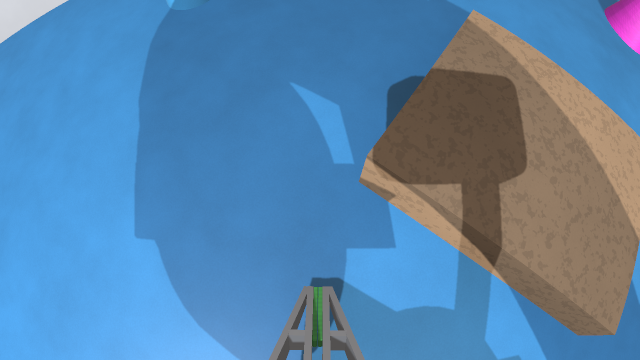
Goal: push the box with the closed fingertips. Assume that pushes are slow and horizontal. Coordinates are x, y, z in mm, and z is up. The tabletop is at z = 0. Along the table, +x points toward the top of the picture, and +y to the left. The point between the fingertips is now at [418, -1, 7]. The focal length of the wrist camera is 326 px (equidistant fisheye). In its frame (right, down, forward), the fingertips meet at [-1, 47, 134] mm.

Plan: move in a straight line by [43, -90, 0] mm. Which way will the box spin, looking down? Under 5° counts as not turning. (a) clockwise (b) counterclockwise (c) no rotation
c
